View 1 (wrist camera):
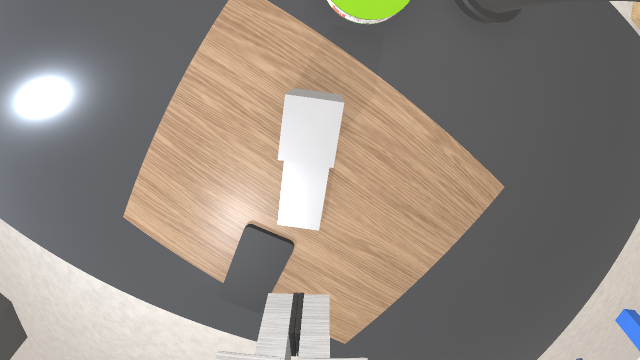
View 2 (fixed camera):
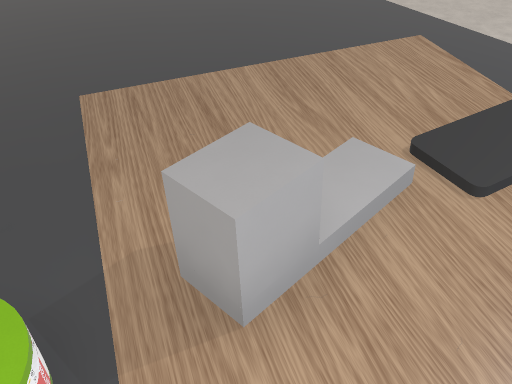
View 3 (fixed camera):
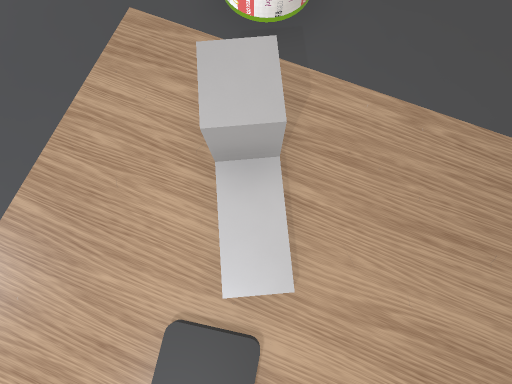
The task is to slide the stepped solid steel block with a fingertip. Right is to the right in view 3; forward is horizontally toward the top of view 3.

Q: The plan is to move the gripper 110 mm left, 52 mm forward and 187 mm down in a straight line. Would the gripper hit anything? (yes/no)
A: no
